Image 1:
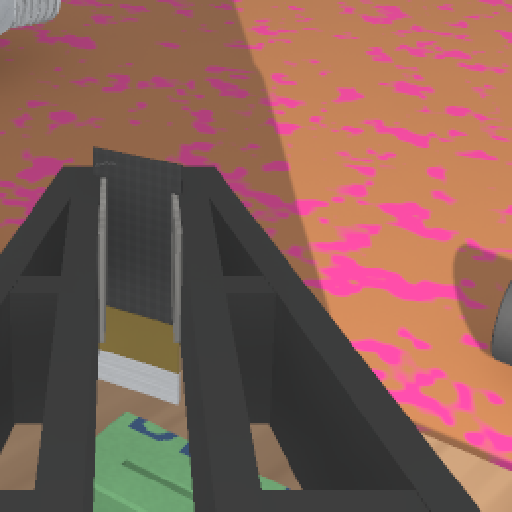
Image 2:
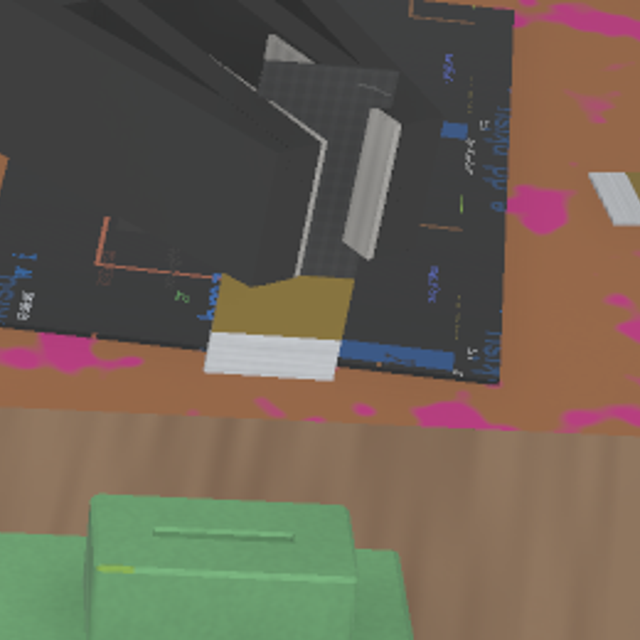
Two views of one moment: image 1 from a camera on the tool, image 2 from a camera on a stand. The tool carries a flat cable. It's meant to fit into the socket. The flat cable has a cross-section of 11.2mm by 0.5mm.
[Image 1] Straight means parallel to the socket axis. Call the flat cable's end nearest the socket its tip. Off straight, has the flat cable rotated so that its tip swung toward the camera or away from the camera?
Toward the camera

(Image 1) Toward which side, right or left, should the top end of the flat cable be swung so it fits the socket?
right

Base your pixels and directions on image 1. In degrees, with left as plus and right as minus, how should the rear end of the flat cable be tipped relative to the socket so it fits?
-3.6°

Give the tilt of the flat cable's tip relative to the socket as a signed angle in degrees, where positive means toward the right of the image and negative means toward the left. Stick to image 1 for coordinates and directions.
+3.6°

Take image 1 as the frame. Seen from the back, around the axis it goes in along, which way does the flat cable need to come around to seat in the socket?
Clockwise

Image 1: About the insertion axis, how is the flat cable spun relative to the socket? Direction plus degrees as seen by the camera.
CCW 4.5°

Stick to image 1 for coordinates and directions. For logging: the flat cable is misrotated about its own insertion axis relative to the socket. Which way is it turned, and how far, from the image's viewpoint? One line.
counterclockwise 4.5 degrees

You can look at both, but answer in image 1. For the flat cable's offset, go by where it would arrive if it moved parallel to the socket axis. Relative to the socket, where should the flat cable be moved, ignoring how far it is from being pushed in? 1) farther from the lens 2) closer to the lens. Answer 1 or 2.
1

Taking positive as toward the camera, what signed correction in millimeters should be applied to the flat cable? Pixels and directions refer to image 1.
-2 mm

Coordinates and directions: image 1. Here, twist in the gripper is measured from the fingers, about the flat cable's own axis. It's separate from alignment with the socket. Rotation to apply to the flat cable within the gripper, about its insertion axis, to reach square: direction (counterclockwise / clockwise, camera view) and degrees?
counterclockwise, 29.3°

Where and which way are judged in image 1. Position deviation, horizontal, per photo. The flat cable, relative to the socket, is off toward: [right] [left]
Left
